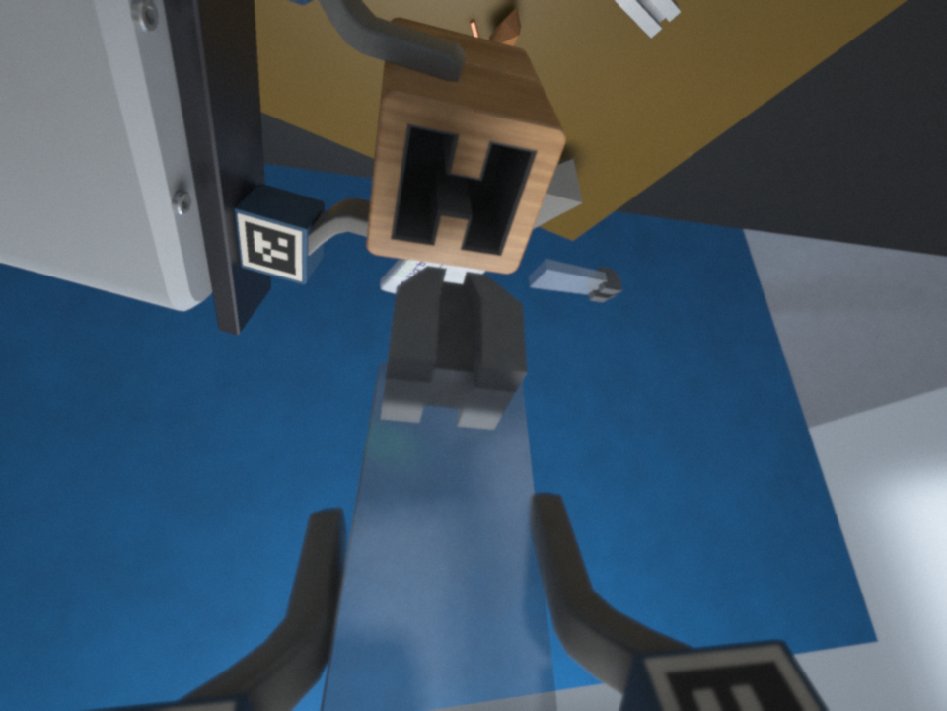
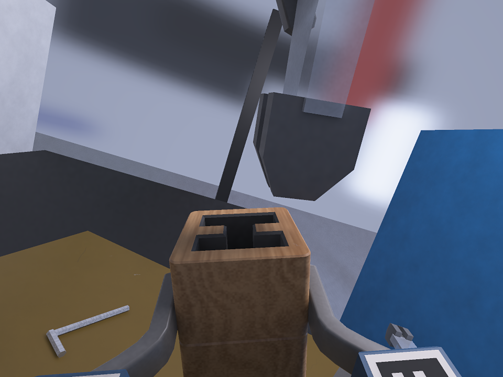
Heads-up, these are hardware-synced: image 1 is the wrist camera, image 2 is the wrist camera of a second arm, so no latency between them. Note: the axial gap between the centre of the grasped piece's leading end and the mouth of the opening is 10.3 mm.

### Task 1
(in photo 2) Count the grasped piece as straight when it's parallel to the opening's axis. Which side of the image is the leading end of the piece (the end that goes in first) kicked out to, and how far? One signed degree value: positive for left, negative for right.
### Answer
10°
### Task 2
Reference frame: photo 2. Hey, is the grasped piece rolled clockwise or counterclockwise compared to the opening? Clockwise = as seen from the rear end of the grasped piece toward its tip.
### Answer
Counterclockwise
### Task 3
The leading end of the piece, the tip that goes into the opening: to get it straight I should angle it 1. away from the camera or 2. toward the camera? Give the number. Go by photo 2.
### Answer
2
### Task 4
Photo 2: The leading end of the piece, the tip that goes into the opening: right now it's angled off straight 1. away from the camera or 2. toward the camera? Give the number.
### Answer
1
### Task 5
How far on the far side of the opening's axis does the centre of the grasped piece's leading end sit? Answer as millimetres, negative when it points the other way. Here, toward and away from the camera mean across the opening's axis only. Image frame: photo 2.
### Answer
2.3
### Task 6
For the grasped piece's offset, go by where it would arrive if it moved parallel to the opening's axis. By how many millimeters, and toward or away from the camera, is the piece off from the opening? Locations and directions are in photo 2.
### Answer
2.3 mm away from the camera.
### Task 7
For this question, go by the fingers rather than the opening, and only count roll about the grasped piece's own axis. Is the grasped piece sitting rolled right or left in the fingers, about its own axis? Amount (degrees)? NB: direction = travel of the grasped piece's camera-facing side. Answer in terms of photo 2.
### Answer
Left, 9°
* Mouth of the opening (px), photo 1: (459,197)
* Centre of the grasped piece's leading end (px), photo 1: (451,288)
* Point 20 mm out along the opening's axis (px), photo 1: (468,259)
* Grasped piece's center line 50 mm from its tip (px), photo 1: (442,543)
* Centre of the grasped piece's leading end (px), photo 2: (289,191)
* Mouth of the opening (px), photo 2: (239,228)
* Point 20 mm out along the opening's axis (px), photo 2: (236,160)
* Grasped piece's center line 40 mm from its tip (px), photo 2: (321,36)
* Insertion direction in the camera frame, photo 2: [0.03, 0.96, 0.27]
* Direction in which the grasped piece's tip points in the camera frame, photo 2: [-0.15, 0.94, 0.30]
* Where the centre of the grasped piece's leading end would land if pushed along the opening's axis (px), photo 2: (288,224)
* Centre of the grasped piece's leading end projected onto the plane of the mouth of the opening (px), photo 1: (448,257)
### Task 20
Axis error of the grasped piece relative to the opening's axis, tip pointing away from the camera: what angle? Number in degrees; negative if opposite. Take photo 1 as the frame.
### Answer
-9
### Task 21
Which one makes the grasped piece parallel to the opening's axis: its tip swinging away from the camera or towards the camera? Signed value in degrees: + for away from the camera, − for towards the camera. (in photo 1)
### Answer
9
